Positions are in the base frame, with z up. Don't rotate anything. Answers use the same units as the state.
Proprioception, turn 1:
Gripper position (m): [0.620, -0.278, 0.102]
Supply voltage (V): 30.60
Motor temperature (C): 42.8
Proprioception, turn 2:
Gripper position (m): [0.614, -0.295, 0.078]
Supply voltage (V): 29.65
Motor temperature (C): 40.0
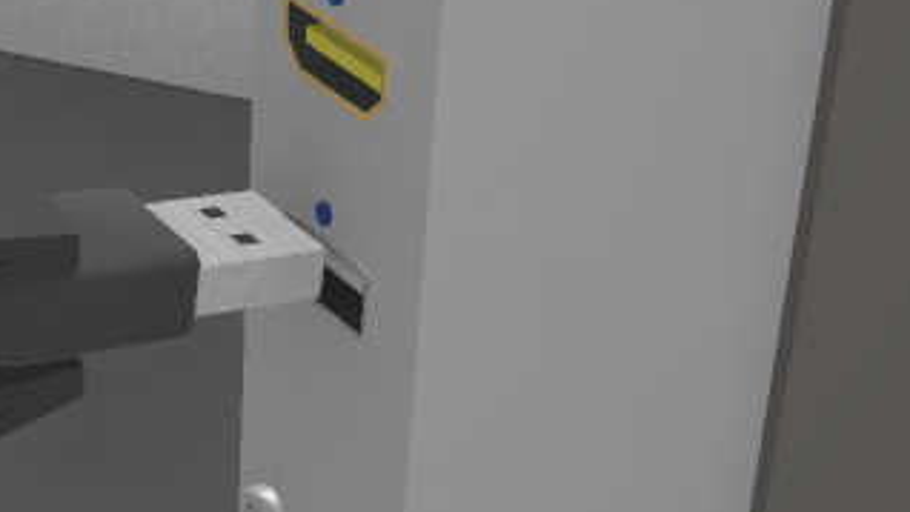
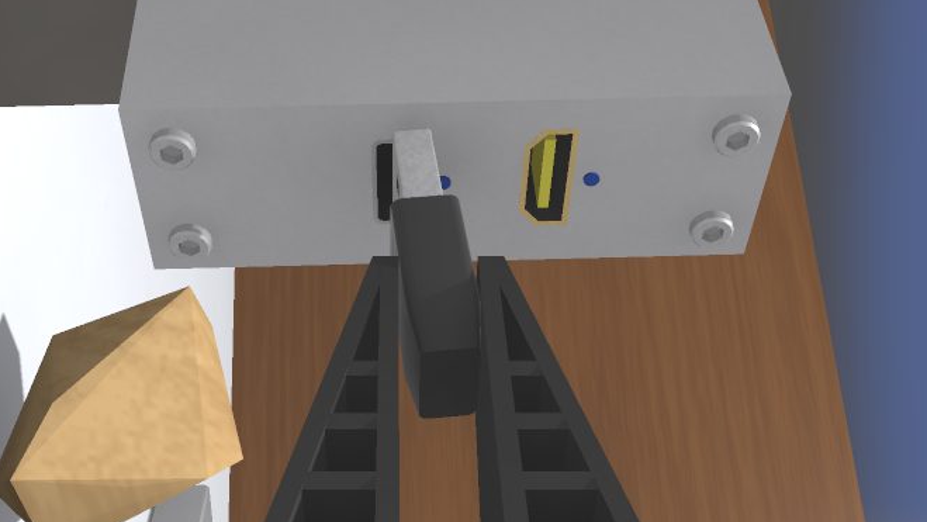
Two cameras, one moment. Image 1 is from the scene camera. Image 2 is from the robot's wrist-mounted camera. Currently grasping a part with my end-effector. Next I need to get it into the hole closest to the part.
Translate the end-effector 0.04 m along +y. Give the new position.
[0.614, -0.255, 0.078]

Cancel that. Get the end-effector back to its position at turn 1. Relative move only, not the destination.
[0.006, 0.017, 0.024]
